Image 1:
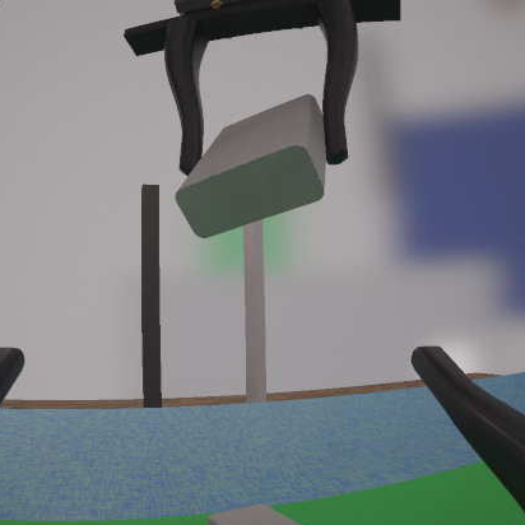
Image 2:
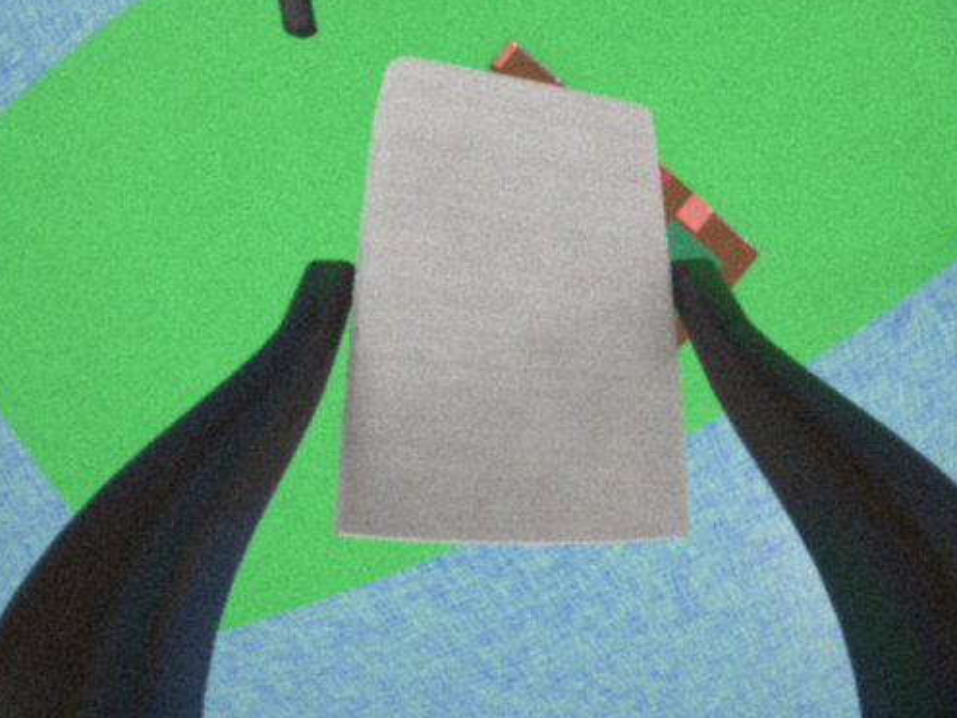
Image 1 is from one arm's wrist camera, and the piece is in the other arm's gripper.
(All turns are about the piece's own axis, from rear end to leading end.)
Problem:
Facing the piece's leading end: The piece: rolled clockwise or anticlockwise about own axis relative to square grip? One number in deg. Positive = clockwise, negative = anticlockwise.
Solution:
-16
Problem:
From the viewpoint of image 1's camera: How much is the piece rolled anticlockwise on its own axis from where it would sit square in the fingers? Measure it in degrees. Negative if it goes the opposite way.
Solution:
16
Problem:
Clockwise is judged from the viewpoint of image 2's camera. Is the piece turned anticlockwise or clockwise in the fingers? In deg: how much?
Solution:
16 deg clockwise
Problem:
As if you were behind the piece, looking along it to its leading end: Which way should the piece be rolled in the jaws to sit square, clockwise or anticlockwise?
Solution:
anticlockwise
